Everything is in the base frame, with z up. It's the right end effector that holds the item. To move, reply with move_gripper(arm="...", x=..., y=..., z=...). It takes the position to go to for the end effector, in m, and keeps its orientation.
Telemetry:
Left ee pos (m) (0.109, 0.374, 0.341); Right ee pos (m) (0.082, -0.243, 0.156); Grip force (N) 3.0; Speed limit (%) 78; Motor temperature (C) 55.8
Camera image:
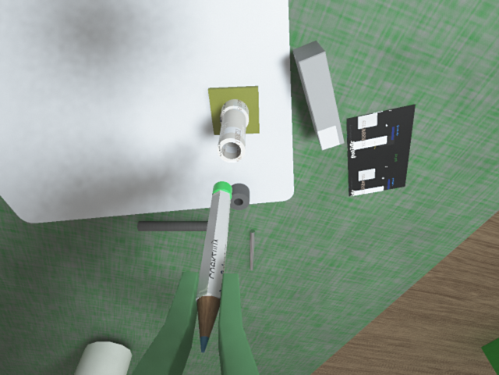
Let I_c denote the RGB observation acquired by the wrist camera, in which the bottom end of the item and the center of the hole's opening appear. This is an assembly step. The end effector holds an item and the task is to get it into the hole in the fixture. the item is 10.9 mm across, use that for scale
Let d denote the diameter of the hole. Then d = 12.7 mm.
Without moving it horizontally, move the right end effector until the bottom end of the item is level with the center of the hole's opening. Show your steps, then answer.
Now at (0.082, -0.243, 0.156)
Move by (0.000, 0.000, -0.029)
x: 0.082 + 0.000 = 0.082
y: -0.243 + 0.000 = -0.243
z: 0.156 - 0.029 = 0.127
Final answer: move_gripper(arm="right", x=0.082, y=-0.243, z=0.127)
